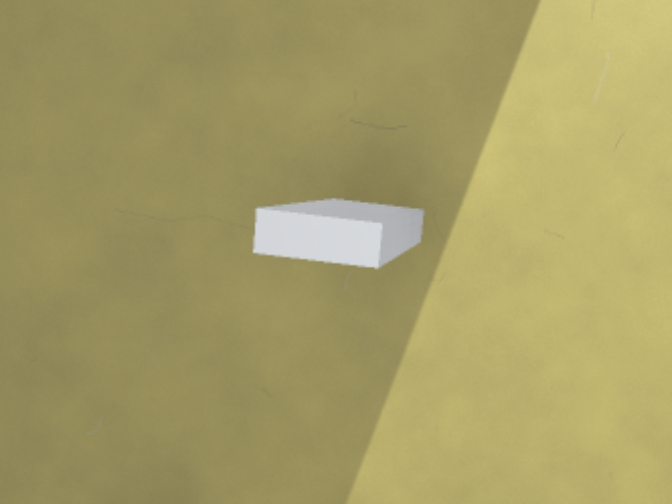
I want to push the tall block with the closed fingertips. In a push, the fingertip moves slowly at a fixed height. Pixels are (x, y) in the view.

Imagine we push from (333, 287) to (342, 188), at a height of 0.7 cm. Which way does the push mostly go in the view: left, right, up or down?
up

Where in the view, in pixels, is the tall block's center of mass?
(352, 227)

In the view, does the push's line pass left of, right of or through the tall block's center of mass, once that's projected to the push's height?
Left of it

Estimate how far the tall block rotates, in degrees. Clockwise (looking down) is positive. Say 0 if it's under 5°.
55
